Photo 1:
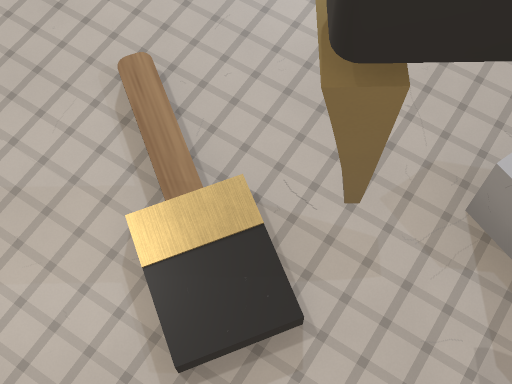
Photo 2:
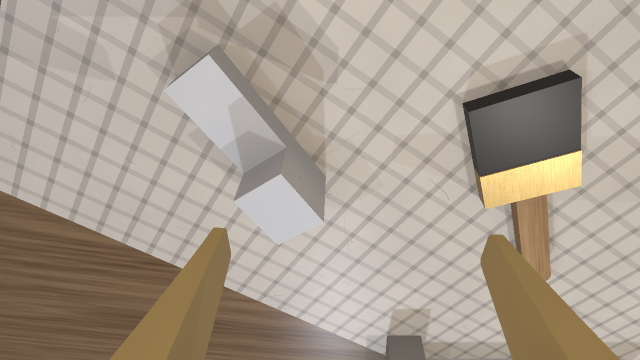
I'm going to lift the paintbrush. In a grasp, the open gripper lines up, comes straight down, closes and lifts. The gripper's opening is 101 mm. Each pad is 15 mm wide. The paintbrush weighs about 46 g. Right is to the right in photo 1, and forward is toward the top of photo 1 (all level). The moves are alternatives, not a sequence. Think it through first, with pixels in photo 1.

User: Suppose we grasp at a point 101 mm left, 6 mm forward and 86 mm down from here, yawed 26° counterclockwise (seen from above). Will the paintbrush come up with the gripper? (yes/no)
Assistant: Open fingertips: (106, 310) and (317, 213)
Their height above the table: 8 mm
Way in: clear.
The fingers overlap it by 5 mm from their tips.
Width at the pads: 56 mm
Once gripped, the pads press on it head-on.
Weight: about 46 g
Center of mass: (192, 217), 22 mm horizontally from the middle of where it's gripped
The pads can hold that.
Answer: yes

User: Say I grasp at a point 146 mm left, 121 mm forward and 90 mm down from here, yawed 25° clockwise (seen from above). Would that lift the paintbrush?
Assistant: Open fingertips: (53, 23) and (222, 86)
Their height above the table: 5 mm
Way in: clear.
The fingers overlap it by 7 mm from their tips.
They only catch its edge, so the first finger pushes it aside.
Answer: No
